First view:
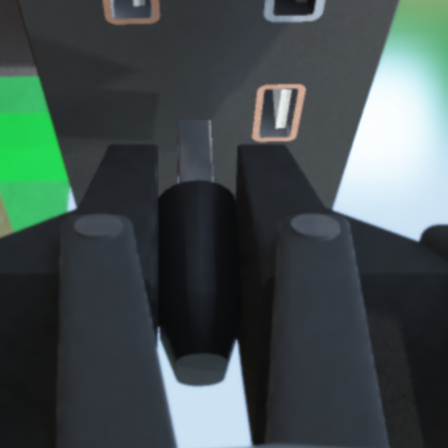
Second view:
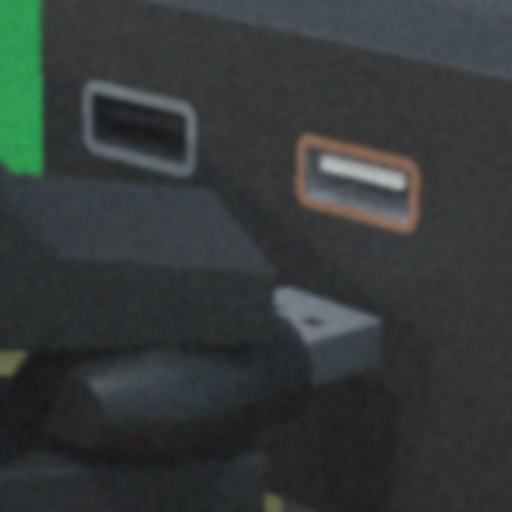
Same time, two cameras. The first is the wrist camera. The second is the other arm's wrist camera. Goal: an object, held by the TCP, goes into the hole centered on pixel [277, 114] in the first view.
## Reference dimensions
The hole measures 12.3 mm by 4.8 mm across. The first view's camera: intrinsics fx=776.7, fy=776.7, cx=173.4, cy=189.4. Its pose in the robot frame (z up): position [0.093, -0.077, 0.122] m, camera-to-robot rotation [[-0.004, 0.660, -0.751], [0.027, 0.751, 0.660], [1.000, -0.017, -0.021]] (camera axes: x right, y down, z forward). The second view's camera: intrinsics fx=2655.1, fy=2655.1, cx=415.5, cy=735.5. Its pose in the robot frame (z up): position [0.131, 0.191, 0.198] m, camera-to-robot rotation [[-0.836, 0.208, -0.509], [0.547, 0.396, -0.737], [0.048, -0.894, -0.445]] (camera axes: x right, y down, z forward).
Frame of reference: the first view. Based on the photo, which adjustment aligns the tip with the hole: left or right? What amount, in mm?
right, 12.4 mm

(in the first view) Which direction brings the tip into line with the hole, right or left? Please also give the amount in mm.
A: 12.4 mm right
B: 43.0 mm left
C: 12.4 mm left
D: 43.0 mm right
A

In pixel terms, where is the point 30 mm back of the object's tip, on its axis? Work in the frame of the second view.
(91, 394)

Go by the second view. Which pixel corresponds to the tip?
(332, 326)

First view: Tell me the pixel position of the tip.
(193, 144)

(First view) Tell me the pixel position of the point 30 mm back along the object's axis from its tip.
(199, 341)

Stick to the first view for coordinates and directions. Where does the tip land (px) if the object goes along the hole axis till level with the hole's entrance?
(192, 120)

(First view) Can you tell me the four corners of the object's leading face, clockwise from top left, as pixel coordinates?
(177, 118), (210, 118), (207, 167), (177, 168)

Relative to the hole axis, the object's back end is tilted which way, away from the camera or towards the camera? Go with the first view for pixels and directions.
towards

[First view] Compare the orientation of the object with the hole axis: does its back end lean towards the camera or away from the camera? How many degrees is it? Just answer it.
towards, 3°

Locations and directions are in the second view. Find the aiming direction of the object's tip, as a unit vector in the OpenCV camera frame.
[0.65, -0.30, 0.70]

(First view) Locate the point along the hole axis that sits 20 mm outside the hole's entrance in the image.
(288, 238)

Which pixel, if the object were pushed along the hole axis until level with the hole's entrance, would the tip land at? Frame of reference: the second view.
(361, 316)

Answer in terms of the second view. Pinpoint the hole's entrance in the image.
(356, 183)

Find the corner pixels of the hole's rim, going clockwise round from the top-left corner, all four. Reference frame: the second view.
(305, 144), (411, 170), (408, 222), (304, 195)
